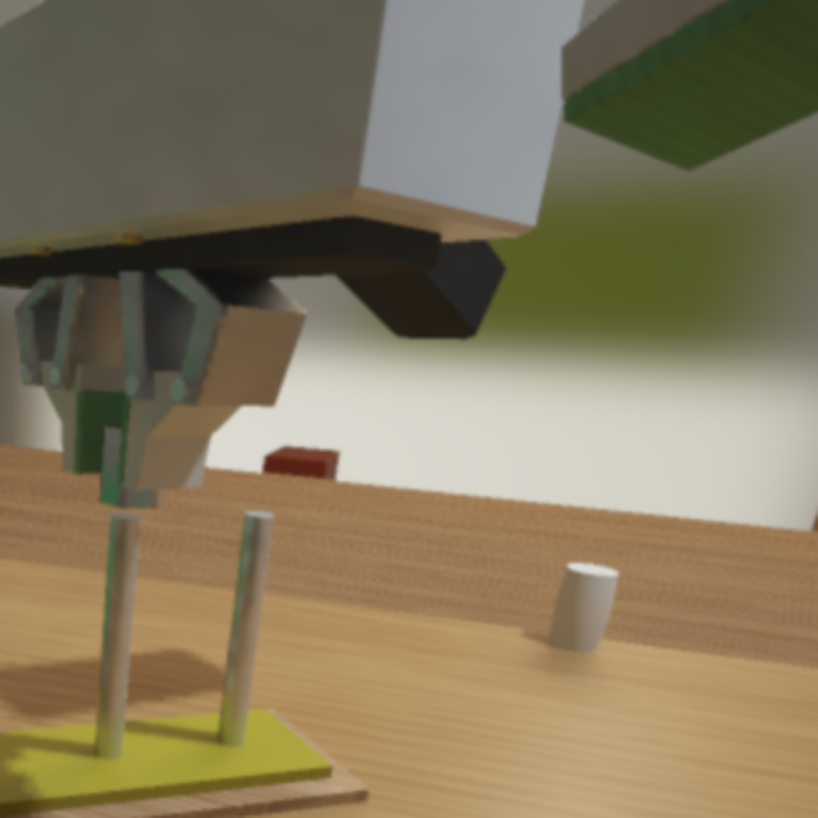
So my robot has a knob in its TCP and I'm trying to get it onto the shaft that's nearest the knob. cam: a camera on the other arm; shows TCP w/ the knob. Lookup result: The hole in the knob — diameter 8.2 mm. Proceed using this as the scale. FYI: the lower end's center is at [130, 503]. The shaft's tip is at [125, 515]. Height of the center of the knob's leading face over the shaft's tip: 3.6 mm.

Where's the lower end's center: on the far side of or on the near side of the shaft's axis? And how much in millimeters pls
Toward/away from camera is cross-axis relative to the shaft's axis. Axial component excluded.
Can't tell exactly from this view: somewhere between 10.0 mm to the near side and 4.0 mm to the far side. I'd look again from closer, or from another side.

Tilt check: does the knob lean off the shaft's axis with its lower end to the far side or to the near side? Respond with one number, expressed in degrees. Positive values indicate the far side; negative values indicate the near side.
0

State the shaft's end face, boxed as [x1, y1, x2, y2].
[110, 512, 141, 518]

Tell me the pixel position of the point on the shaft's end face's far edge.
[125, 512]

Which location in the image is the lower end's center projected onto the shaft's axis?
[126, 501]

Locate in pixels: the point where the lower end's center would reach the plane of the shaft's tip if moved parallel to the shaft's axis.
[129, 517]

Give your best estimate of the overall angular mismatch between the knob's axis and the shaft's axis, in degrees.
0 deg
